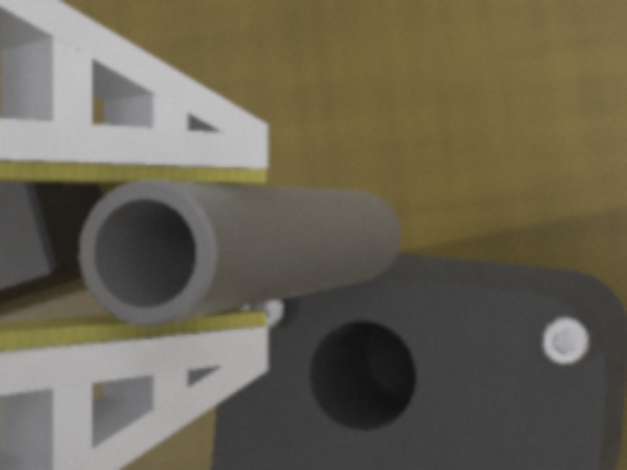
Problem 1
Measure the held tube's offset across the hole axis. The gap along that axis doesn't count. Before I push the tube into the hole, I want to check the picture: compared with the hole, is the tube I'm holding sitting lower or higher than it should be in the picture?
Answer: higher
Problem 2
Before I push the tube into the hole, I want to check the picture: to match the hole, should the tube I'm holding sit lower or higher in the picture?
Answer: lower
